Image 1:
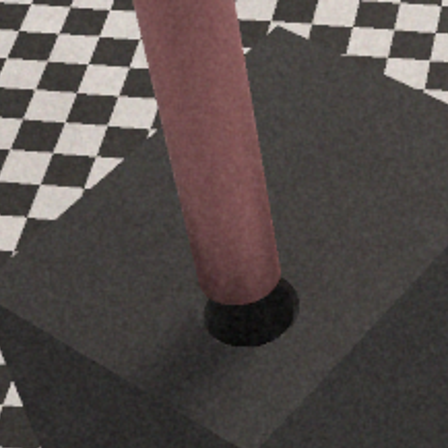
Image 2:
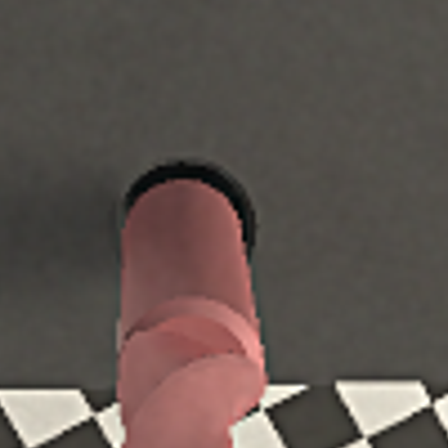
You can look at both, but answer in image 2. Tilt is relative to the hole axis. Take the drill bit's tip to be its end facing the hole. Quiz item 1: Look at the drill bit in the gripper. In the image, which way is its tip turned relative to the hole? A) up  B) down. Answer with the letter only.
B

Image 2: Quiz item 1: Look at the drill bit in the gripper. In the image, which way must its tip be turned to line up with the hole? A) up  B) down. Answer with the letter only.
A

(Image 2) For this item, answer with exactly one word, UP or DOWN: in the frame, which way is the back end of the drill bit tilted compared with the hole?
UP

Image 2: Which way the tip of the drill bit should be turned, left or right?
It should be turned to the right.

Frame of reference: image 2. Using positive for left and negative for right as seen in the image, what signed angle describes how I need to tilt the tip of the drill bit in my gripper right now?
-2°
